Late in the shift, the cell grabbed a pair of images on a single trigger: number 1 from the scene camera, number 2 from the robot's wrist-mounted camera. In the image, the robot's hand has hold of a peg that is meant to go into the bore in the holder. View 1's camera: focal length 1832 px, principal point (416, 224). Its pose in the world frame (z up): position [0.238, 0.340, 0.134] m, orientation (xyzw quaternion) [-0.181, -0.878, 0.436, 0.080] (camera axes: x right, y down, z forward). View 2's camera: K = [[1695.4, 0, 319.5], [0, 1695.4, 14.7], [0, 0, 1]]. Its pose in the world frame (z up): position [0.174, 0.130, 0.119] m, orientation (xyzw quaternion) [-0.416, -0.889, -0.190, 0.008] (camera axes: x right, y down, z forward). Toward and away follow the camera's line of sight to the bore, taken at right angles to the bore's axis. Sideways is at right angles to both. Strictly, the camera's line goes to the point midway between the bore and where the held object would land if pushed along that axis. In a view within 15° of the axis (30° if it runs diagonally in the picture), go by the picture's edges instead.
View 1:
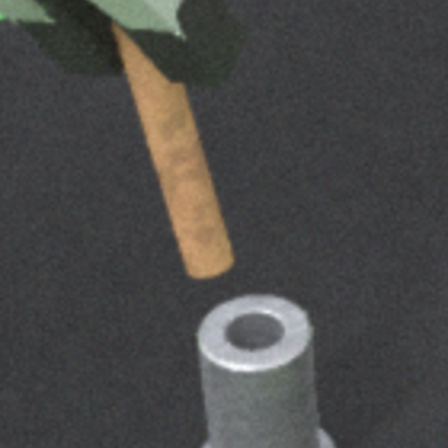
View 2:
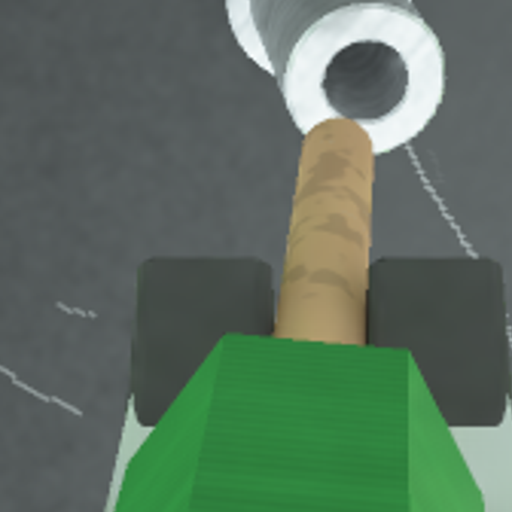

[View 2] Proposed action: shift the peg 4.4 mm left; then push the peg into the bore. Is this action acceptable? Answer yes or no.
No. That move goes the wrong way. Tilt the peg's tail end 10 deg right and 8 deg to the far side, pivoting on its tip. Move the peg 4.4 mm right. Then push it straight in.
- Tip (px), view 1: (210, 264)
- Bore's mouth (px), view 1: (254, 329)
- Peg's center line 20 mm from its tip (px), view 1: (164, 108)
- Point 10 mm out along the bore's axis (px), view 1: (248, 262)
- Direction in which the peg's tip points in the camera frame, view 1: [0.20, 0.85, 0.48]
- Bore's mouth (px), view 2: (366, 82)
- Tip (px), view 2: (338, 150)
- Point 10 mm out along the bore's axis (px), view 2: (393, 131)
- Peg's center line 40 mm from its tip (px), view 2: (309, 432)
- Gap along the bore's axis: 9.4 mm
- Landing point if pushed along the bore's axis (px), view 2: (316, 103)
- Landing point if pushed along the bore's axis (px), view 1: (217, 328)
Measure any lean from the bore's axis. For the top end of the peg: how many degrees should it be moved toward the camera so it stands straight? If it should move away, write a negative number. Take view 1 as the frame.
+9°
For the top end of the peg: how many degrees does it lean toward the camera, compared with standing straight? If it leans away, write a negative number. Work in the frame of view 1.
-9°
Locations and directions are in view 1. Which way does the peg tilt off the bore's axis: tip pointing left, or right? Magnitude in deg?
Right, 9 deg
